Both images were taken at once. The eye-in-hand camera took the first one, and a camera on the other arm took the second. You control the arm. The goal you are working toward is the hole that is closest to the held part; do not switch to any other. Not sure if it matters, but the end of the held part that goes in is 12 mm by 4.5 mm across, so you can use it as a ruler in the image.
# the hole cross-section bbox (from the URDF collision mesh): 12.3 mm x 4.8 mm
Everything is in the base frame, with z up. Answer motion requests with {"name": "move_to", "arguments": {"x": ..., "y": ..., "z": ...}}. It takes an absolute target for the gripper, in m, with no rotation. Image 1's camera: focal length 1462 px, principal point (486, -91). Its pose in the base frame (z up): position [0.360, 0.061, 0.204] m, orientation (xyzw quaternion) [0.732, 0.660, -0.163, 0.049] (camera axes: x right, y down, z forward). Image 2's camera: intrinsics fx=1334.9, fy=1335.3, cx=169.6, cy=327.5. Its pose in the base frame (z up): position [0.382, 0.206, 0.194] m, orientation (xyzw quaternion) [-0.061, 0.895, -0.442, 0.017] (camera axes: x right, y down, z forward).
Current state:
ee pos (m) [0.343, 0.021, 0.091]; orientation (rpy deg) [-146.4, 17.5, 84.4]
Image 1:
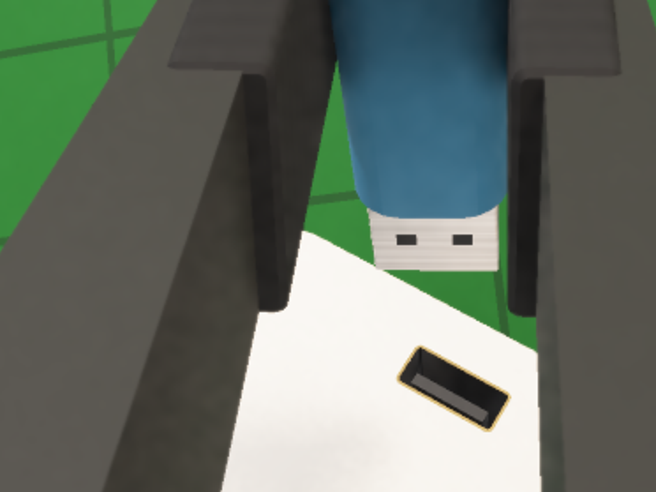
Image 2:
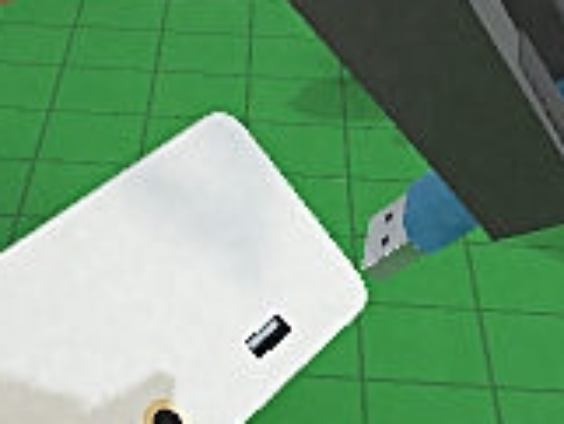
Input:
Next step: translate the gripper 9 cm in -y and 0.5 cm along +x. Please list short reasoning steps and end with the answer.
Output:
Now at [0.343, 0.021, 0.091]
Move by [0.005, -0.090, 0.000]
x: 0.343 + 0.005 = 0.348
y: 0.021 - 0.090 = -0.069
z: 0.091 + 0.000 = 0.091
So: {"name": "move_to", "arguments": {"x": 0.348, "y": -0.069, "z": 0.091}}

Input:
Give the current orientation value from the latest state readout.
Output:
[-146.4, 17.5, 84.4]
